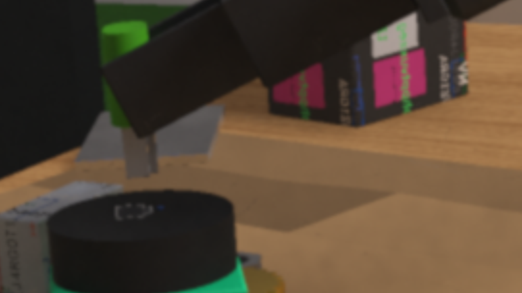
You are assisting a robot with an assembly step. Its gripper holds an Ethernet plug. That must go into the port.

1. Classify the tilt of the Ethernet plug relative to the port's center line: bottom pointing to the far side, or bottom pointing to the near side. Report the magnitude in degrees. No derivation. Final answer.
0°

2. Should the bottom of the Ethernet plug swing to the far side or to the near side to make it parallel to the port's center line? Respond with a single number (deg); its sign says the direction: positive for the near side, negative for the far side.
0

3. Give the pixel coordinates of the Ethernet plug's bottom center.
[139, 173]

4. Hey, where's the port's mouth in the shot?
[130, 211]

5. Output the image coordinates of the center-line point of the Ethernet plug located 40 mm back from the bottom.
[124, 32]

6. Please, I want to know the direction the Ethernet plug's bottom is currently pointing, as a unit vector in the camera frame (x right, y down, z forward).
[0.13, 0.95, 0.27]

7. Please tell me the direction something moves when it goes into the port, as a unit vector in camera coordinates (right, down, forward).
[0.12, 0.95, 0.28]

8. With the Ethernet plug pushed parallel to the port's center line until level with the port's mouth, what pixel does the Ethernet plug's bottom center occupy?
[142, 210]
